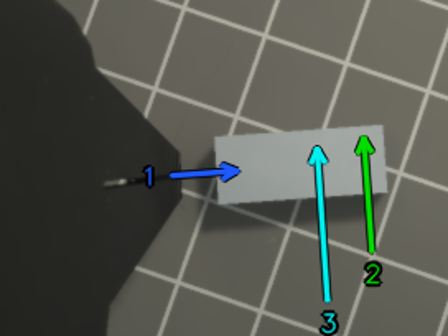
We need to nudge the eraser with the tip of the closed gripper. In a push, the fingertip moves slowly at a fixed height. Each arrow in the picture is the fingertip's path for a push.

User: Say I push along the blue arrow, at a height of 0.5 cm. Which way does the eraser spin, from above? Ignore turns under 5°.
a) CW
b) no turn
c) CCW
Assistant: b
